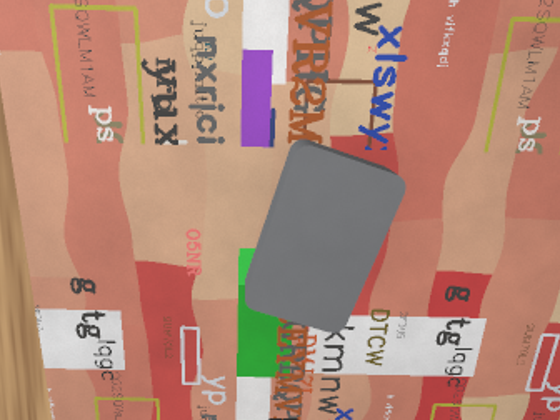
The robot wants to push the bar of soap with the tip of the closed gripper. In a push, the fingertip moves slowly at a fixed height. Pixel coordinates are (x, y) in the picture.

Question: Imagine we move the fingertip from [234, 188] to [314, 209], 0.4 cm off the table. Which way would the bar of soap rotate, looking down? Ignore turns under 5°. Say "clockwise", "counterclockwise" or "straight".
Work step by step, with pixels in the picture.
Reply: In the picture, it goes mostly right.
The center of mass is at [318, 239]. Projected to the push's height, it's at [316, 234].
The push's line passes above the center of mass.
Pushing right, above the center of mass, turns it clockwise.
Answer: clockwise
